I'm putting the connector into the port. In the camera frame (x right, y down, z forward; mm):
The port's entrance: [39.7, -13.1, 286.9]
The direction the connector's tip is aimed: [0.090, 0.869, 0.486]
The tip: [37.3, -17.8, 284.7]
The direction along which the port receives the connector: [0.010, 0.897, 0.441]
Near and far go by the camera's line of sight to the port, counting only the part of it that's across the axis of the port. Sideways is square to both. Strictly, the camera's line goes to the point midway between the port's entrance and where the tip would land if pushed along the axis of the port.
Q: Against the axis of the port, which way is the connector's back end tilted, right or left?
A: left
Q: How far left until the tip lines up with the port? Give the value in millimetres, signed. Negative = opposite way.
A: -2.2
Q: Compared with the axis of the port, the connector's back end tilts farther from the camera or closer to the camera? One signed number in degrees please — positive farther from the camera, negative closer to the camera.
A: -4
